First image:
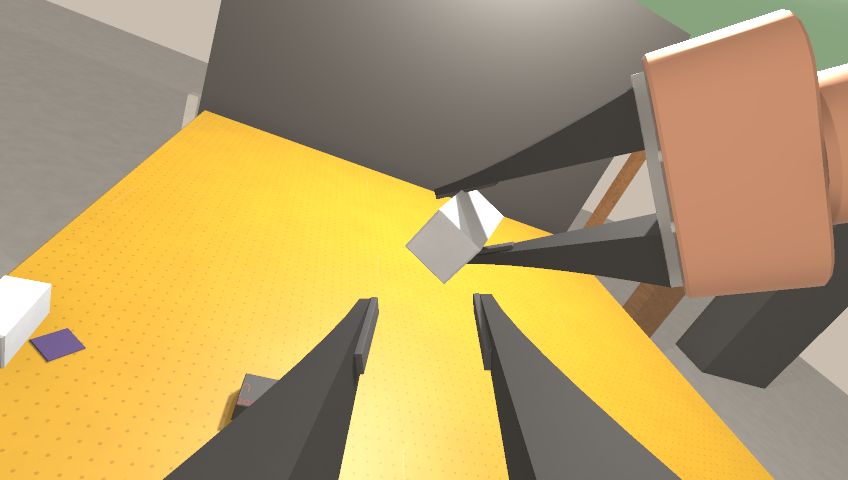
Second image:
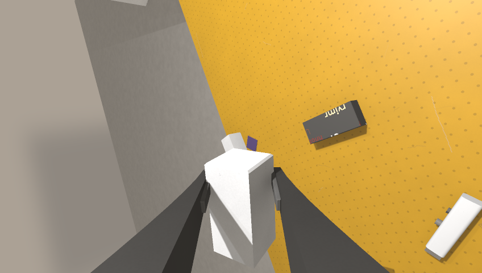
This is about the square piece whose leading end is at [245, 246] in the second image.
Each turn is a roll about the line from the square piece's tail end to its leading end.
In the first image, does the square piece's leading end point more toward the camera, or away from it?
toward
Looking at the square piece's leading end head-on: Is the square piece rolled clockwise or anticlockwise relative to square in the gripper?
anticlockwise
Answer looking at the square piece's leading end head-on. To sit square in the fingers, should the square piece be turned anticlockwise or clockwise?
clockwise
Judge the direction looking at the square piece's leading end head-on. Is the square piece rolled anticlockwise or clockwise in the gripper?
anticlockwise
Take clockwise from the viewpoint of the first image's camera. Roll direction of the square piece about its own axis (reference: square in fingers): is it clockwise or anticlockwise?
anticlockwise
